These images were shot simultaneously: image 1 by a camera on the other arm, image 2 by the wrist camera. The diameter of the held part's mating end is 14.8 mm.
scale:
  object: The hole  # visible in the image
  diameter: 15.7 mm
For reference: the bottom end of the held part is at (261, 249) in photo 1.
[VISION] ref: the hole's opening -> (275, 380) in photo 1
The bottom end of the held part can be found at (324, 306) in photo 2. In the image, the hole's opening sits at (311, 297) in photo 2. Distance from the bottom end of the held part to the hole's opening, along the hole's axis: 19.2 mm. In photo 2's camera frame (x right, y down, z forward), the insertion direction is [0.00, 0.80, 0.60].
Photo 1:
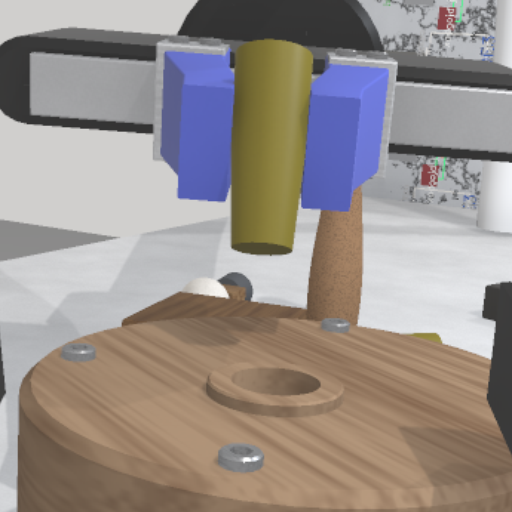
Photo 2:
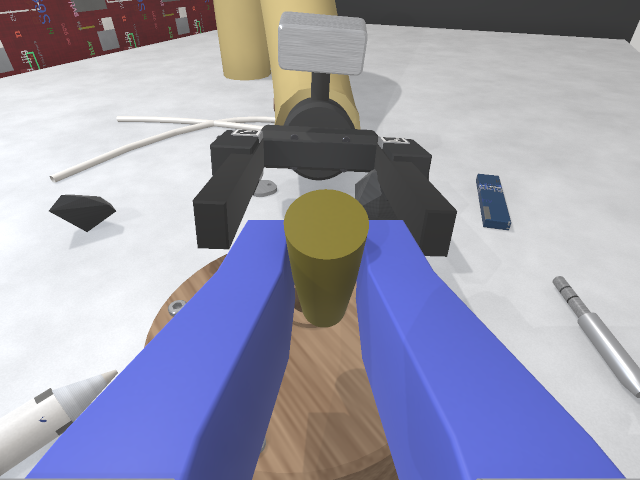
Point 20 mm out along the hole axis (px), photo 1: (284, 268)
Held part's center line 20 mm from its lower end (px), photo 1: (268, 150)
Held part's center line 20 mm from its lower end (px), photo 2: (325, 272)
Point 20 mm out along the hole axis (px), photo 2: (310, 252)
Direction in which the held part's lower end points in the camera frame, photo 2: [-0.01, 0.52, 0.85]
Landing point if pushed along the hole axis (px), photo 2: (323, 351)
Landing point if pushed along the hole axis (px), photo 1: (254, 344)
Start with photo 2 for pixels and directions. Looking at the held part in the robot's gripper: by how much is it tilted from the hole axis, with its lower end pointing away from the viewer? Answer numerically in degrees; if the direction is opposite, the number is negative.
21
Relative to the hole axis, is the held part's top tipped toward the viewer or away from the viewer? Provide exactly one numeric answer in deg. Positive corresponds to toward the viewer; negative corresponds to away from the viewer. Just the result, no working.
21
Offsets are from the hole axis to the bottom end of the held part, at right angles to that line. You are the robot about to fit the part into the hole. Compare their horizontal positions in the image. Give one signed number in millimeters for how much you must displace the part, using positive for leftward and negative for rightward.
+4 mm
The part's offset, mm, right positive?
4 mm
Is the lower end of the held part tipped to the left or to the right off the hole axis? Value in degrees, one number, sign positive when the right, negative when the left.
0
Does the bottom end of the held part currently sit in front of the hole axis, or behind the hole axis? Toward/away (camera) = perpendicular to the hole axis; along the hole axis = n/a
In front
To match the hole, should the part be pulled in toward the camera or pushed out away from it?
Pushed out
